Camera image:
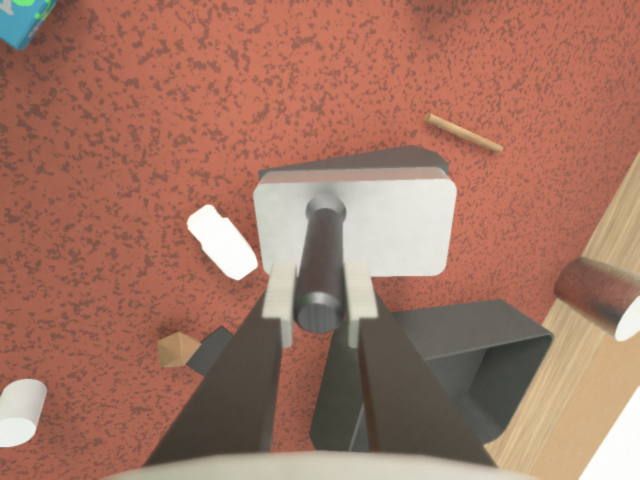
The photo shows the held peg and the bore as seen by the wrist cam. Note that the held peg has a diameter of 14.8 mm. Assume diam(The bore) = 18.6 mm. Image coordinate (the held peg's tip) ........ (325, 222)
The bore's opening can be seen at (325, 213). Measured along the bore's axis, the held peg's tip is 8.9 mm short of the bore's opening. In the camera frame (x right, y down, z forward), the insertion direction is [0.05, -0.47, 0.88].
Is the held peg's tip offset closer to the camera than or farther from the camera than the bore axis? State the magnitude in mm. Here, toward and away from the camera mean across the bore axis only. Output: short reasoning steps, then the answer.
Tip at (325, 222), bore at (325, 213)
Gap along the axis ≈ 8.9 mm
Pushed straight in, it lands at (326, 213)
Its miss has a component of 0.3 px farther from the camera
Scale that way ≈ 2.03 px/mm
Offset = 0.3 / 2.03 = 0.1 mm
Final answer: 0.1 mm farther
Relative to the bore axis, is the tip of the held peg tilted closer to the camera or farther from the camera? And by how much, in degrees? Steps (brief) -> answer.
Tip at (325, 222)
50 mm back along its center line: (319, 292)
If it were straight, that would be at (319, 292)
The difference has a component of 0.1 px closer to the camera
At about 2.66 px/mm, that's 0.1 / 2.66 = 0.0 mm
Its tail end leans asin(0.0 / 50) = 0° that way
Final answer: 0 degrees
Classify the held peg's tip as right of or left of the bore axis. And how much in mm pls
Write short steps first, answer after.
Tip at (325, 222), bore at (325, 213)
Gap along the axis ≈ 8.9 mm
Pushed straight in, it lands at (326, 213)
Its miss has a component of 0.3 px right
Scale that way ≈ 2.21 px/mm
Offset = 0.3 / 2.21 = 0.1 mm
Final answer: 0.1 mm right
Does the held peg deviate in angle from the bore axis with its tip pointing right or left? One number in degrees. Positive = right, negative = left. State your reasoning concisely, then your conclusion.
Tip at (325, 222)
50 mm back along its center line: (319, 292)
If it were straight, that would be at (319, 292)
The difference has a component of 0.3 px right
At about 3.28 px/mm, that's 0.3 / 3.28 = 0.1 mm
Its tail end leans asin(0.1 / 50) = 0° that way
Final answer: 0
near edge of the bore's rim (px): (327, 193)
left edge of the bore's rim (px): (305, 211)
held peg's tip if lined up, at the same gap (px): (325, 221)
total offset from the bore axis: 0.2 mm
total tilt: 0 degrees
